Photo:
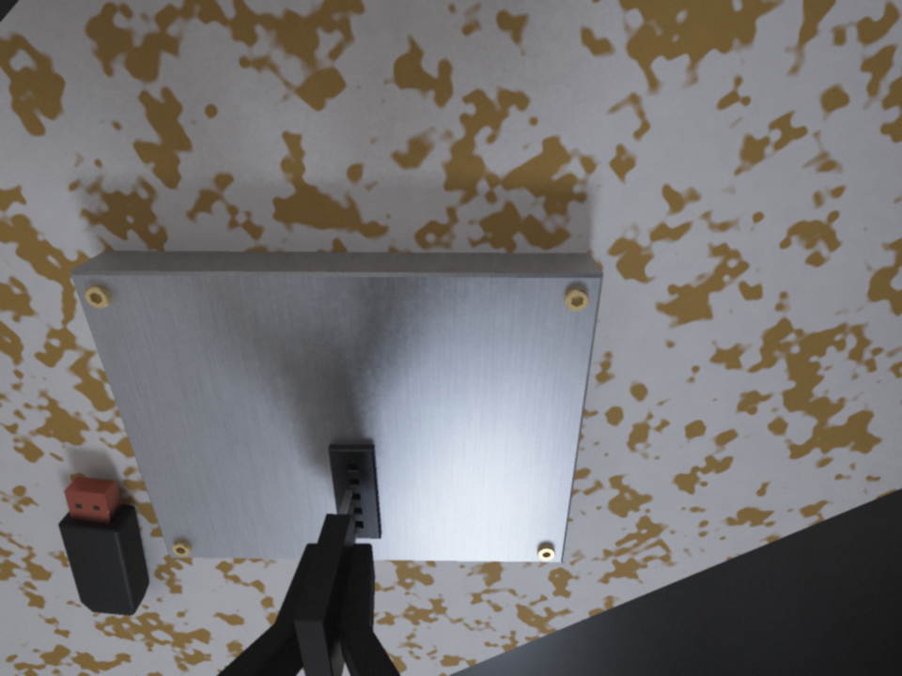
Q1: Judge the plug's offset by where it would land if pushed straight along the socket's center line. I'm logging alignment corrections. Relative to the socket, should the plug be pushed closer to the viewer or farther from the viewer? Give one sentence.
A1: It should be pushed closer to the viewer.
